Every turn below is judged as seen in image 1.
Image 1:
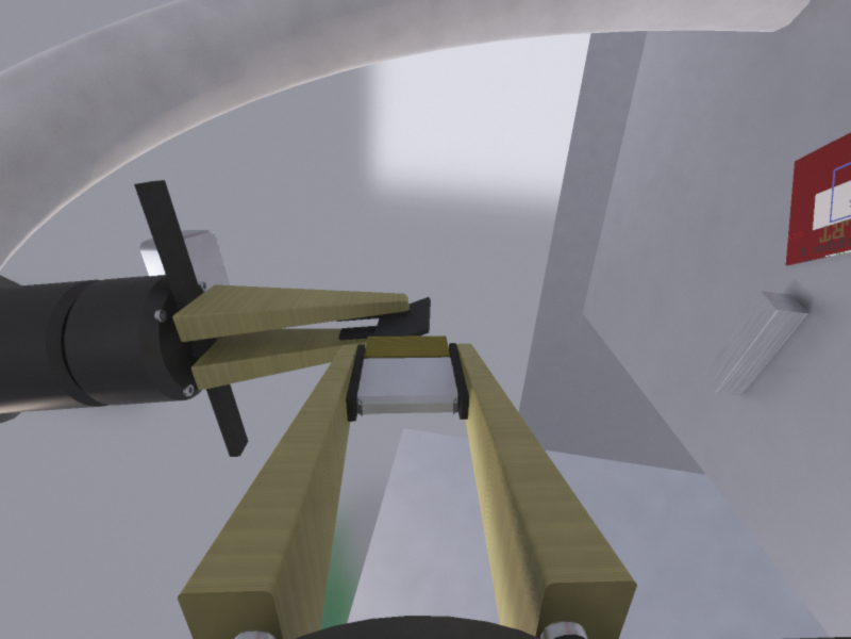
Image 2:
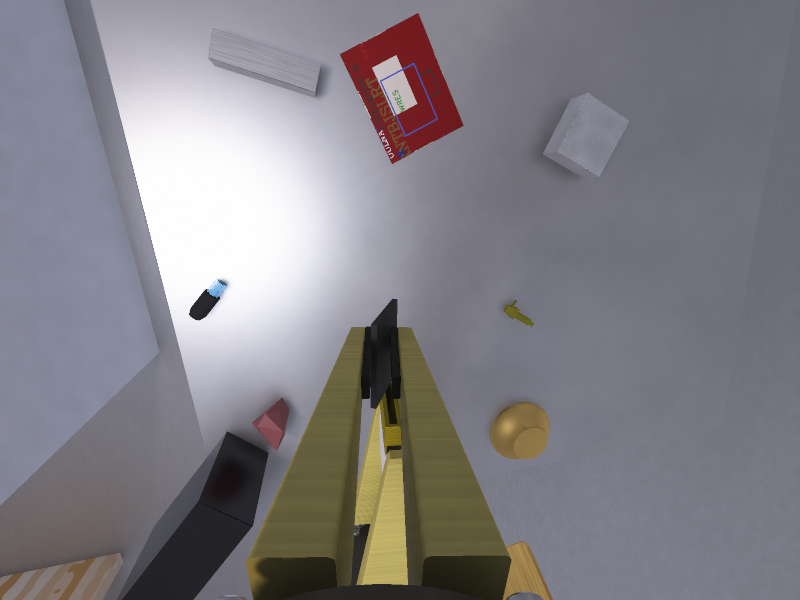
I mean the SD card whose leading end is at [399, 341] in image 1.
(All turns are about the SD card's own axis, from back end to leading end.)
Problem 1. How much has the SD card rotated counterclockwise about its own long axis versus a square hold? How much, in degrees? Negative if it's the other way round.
18
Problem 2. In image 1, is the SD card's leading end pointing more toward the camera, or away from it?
Toward
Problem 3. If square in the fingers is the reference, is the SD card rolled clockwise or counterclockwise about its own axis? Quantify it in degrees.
Counterclockwise, 18°
